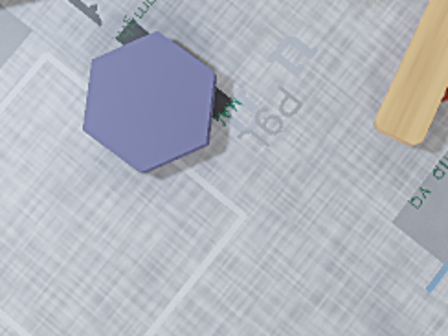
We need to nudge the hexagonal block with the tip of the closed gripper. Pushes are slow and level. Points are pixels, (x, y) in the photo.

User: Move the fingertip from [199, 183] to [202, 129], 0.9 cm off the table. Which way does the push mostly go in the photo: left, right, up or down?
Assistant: up

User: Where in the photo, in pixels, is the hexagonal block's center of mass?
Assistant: [151, 102]

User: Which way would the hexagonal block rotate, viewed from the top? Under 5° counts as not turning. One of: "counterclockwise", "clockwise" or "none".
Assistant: counterclockwise
